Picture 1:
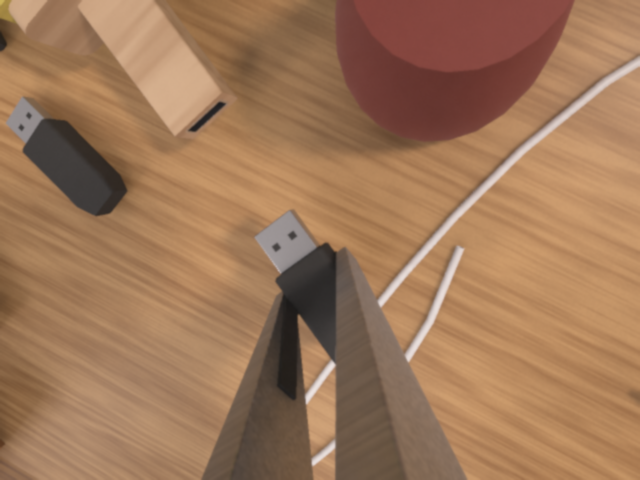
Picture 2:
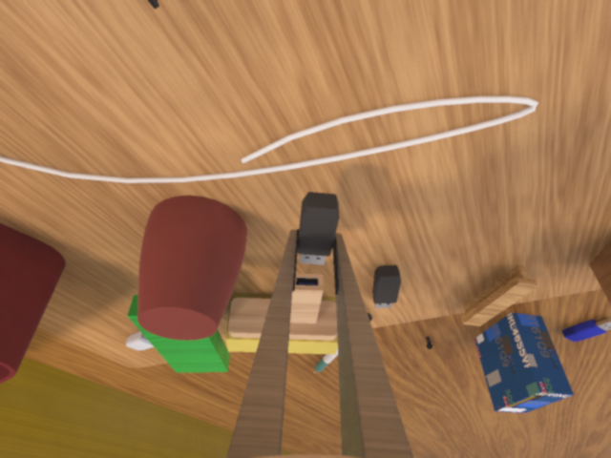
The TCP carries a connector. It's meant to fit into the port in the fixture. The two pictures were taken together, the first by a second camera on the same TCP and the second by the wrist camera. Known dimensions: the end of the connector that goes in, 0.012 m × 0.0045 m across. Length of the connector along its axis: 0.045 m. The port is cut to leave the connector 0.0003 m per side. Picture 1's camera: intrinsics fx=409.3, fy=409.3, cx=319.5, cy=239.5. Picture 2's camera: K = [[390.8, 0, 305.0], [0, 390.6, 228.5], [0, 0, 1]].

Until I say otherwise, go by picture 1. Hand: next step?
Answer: Turn the connector 3° counterclockwise, as seen from its back end. Move the connector 2.5 mm right and 8.3 mm away from the camera. Then guide it straight in.
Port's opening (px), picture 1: [207, 117]
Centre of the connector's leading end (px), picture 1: [273, 222]
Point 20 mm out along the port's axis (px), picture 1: [250, 175]
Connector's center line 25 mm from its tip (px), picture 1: [330, 300]
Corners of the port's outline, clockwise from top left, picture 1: [186, 131], [219, 100], [227, 103], [195, 132]
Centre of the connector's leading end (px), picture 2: [311, 260]
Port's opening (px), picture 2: [307, 281]
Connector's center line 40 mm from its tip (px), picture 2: [320, 207]
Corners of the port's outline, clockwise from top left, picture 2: [296, 277], [318, 278], [318, 286], [296, 285]
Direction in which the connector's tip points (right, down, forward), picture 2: [-0.07, 0.59, 0.80]
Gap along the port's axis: 34.8 mm
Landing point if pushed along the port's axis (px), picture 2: [306, 295]
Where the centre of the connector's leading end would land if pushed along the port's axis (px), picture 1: [192, 113]
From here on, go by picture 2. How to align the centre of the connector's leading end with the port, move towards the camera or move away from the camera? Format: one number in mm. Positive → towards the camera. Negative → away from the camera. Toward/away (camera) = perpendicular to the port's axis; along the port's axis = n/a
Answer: -8.6
